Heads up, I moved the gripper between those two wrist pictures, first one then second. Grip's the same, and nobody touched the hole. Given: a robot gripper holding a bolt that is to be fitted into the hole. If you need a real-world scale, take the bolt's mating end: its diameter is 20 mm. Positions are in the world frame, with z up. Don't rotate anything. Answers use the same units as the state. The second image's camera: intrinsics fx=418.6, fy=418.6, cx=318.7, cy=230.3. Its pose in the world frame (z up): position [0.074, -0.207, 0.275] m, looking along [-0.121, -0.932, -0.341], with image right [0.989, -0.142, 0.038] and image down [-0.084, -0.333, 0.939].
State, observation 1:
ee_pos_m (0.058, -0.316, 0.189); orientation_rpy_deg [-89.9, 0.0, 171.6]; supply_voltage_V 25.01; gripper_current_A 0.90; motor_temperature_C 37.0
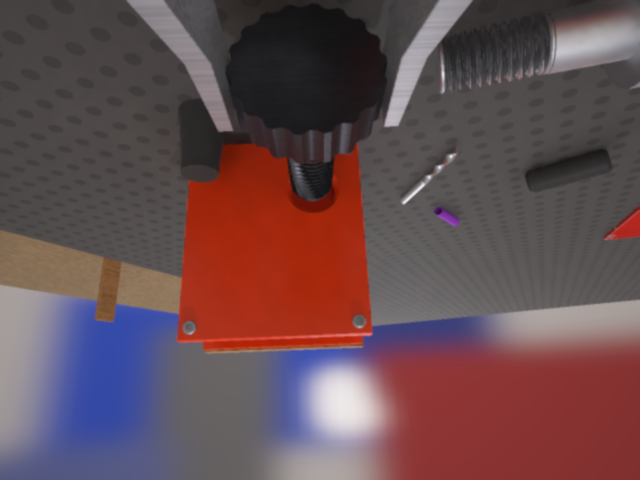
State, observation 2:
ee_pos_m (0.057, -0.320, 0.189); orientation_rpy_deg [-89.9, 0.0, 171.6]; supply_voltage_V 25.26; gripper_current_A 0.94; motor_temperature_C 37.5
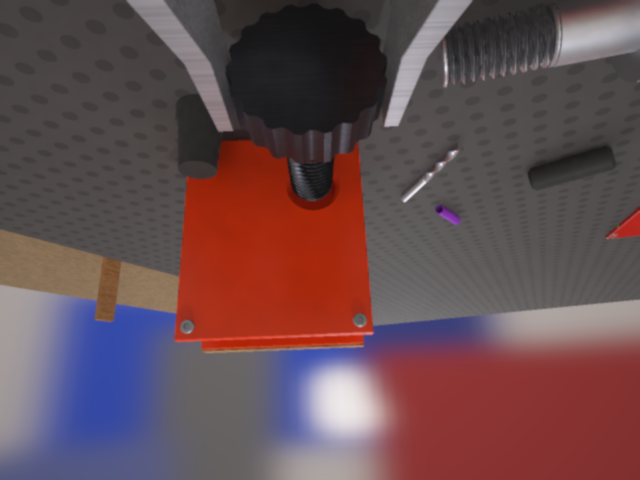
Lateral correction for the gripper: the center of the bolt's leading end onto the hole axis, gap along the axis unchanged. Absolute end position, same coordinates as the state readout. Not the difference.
(0.058, -0.320, 0.189)
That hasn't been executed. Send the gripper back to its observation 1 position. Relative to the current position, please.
(0.001, 0.004, 0.000)
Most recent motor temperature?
37.5 C
